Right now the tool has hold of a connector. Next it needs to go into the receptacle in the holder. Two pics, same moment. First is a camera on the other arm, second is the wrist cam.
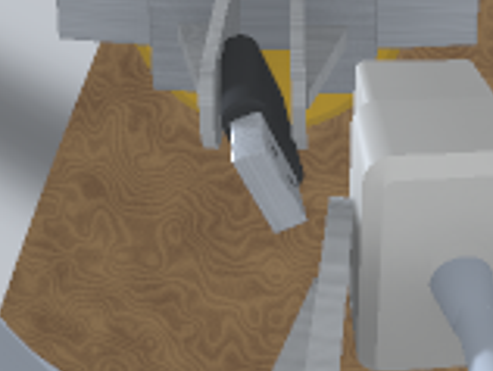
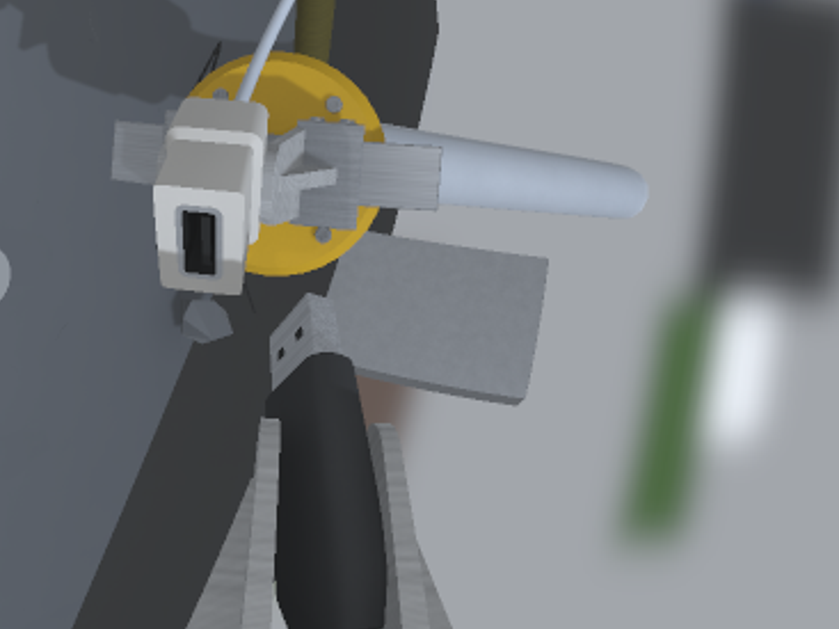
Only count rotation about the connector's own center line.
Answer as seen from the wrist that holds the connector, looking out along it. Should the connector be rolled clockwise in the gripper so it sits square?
No

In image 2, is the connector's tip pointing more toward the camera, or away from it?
Away

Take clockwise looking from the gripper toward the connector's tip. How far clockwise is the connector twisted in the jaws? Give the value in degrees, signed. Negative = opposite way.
24

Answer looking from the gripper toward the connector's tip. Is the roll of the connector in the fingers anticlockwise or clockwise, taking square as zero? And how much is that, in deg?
24 degrees clockwise
